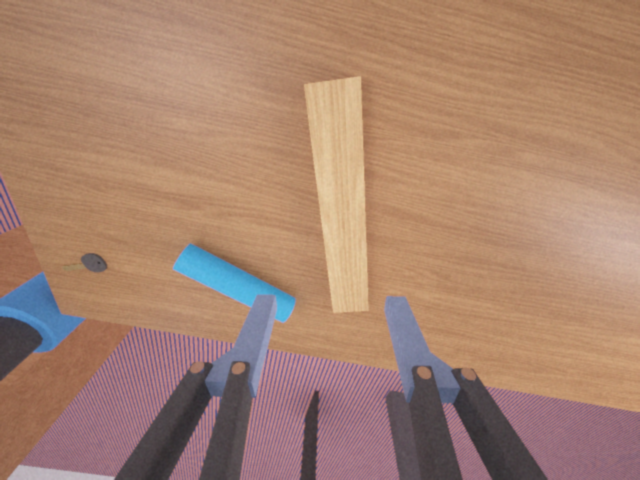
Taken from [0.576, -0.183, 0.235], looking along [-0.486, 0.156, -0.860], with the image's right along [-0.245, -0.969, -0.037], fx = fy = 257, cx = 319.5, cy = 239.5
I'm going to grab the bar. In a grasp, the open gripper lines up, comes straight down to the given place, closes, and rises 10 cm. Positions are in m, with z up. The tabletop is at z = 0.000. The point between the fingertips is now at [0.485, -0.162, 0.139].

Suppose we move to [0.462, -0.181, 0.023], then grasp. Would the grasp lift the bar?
No.

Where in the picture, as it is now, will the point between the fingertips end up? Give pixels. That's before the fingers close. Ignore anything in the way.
[356, 227]

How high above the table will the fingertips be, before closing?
0.023 m

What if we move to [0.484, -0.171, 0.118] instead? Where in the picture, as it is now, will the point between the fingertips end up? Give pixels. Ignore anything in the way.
[345, 275]

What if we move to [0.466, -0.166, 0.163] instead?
[348, 370]

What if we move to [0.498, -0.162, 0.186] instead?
[320, 377]
